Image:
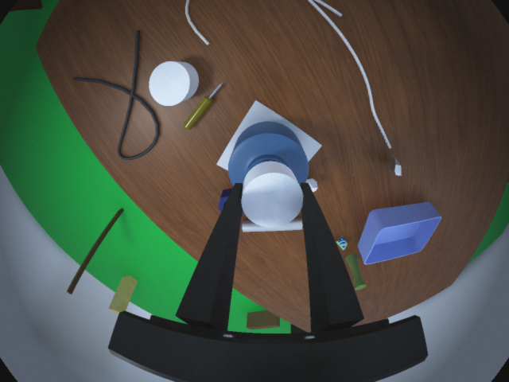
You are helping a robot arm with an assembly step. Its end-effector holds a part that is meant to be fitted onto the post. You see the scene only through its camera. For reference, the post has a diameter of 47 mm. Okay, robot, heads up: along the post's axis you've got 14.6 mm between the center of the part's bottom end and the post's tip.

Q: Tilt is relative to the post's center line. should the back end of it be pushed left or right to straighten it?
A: left

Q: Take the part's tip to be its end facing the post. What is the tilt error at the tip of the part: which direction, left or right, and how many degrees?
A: Left, 4°

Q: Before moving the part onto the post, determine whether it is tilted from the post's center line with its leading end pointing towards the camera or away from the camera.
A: Away
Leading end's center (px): (270, 186)
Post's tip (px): (268, 178)
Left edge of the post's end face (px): (247, 179)
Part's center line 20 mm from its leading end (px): (271, 196)
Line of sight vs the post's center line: 32°
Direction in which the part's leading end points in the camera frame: [0.00, -0.44, 0.90]
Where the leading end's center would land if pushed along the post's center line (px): (269, 178)
